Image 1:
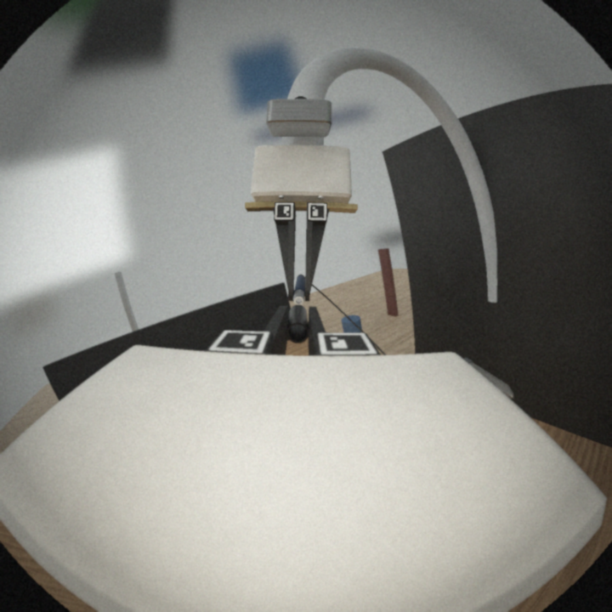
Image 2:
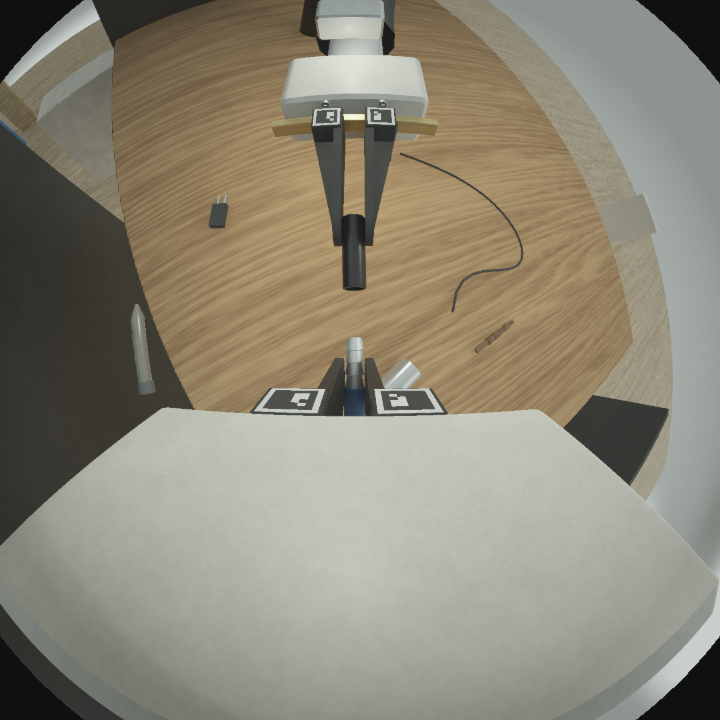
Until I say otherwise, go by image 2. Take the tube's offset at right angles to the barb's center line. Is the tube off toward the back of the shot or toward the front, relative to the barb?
Toward the back
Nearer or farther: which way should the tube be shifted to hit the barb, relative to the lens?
Nearer
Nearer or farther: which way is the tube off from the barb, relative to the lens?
Farther
